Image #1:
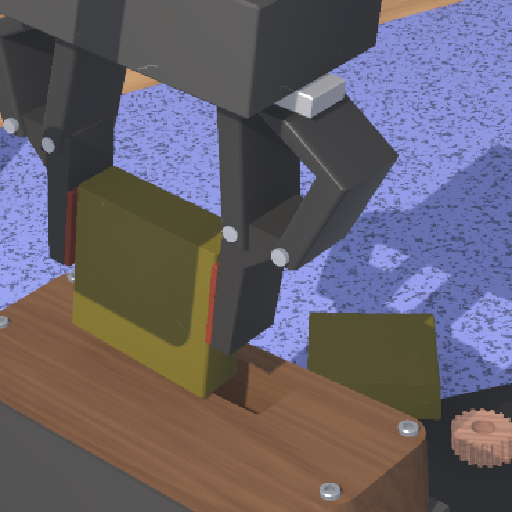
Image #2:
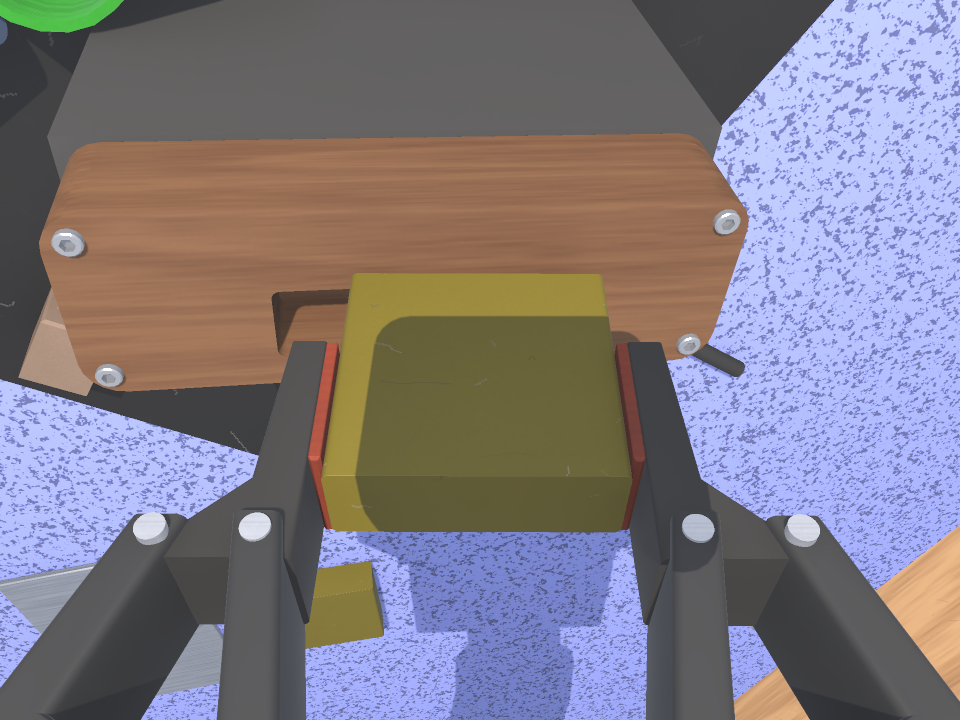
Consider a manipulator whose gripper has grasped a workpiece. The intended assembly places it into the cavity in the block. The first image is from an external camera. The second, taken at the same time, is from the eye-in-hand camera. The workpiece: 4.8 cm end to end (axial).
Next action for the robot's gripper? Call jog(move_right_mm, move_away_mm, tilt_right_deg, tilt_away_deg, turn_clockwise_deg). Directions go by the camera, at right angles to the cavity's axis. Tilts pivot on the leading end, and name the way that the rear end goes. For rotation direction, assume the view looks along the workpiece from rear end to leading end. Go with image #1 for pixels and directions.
jog(15.7, -6.2, -9, 3, 4)
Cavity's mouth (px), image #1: (209, 367)
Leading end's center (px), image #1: (152, 347)
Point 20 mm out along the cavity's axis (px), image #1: (203, 308)
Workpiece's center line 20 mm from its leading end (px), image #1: (156, 290)
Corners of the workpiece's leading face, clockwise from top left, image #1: (70, 322), (105, 299), (238, 373), (202, 399)
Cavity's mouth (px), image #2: (398, 319)
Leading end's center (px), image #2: (477, 304)
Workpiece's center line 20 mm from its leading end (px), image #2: (477, 378)
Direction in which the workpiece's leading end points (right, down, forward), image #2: [0.00, -0.73, 0.68]
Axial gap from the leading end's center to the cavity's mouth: 4.2 mm
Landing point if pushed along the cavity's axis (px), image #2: (474, 290)
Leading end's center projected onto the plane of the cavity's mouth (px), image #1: (153, 359)

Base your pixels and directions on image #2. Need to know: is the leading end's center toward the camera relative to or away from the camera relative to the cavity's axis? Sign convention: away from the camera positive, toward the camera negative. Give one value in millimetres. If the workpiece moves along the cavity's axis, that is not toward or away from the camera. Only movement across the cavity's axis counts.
-4.1

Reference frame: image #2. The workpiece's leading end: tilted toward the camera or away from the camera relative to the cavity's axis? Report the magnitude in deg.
3 deg toward

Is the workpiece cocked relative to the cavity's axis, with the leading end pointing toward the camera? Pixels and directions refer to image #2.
Yes
